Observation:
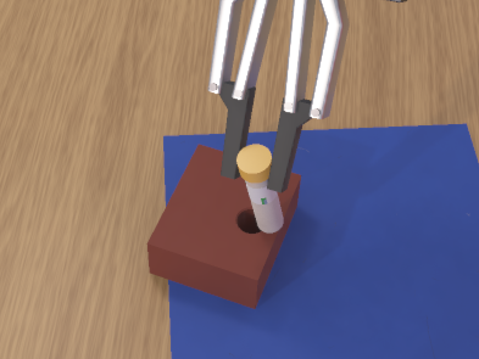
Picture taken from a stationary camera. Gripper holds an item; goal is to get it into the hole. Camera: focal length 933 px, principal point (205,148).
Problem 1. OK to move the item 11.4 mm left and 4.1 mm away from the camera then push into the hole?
Not yet. Tilt the item's tail end 10° right and 6° away from the camera, pivoting on its tip. Then make that move, and push it straight in.
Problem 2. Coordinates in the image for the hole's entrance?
(251,220)
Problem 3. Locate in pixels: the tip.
(270,222)
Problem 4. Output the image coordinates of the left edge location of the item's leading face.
(258,222)
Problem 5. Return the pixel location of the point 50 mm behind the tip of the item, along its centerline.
(259,178)
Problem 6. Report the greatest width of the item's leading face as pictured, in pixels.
24 px
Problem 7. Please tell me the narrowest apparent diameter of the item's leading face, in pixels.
20 px
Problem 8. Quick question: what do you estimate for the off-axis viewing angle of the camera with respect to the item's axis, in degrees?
30°
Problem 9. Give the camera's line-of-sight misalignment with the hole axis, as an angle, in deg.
35°
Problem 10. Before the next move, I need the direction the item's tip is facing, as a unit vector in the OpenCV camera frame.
[0.18, 0.56, 0.81]
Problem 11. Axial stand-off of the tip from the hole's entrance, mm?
5.7 mm
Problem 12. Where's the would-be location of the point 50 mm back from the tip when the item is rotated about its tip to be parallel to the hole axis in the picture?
(275,171)
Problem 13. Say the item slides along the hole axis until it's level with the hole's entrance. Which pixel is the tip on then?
(270,227)
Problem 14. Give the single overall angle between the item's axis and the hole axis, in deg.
12°
